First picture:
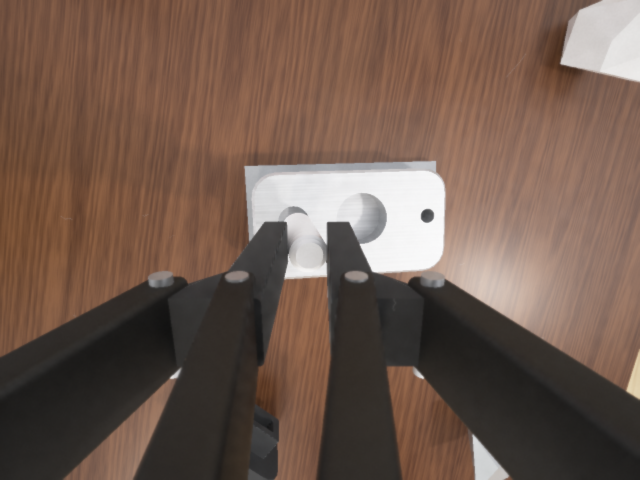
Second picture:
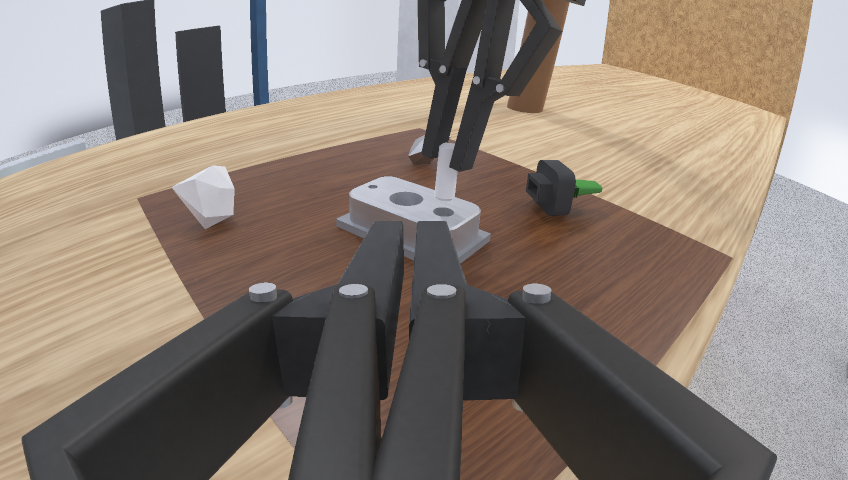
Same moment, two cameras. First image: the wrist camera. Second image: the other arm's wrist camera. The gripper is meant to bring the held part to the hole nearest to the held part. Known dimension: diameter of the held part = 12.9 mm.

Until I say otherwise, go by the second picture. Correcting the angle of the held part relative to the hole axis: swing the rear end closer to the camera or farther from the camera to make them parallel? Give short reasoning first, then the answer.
If it were straight, the held part would be seen about 66° from end-on
It's seen about 74° from end-on
Its rear end leans 74 - 66 = 8° farther from the camera, so its tip points closer to the camera
Answer: closer
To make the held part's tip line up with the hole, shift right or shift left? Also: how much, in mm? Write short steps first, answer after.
Tip at (444, 199), hole at (443, 211)
Gap along the axis ≈ 8.2 mm
Pushed straight in, it lands at (443, 210)
Its miss has a component of 0.3 px left
Scale that way ≈ 1.57 px/mm
Offset = 0.3 / 1.57 = 0.2 mm
Answer: 0.2 mm right
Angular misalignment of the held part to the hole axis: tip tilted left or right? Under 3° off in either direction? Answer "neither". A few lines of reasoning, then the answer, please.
Tip at (444, 199)
30 mm back along its center line: (449, 152)
If it were straight, that would be at (447, 154)
The difference has a component of 1.5 px right
At about 1.64 px/mm, that's 1.5 / 1.64 = 0.9 mm
Its rear end leans asin(0.9 / 30) = 2° that way, so its tip points left
Answer: neither
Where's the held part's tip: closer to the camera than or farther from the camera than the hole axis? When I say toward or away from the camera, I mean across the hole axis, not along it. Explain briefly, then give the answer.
Tip at (444, 199), hole at (443, 211)
Gap along the axis ≈ 8.2 mm
Pushed straight in, it lands at (443, 210)
Its miss has a component of 1.1 px farther from the camera
Scale that way ≈ 0.68 px/mm
Offset = 1.1 / 0.68 = 1.6 mm
Answer: farther
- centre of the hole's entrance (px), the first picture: (293, 221)
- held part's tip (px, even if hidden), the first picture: (297, 227)
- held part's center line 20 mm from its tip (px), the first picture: (303, 241)
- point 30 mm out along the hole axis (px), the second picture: (446, 167)
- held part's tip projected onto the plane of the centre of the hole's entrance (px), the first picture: (296, 224)
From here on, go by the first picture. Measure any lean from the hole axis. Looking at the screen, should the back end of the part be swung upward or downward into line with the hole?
upward
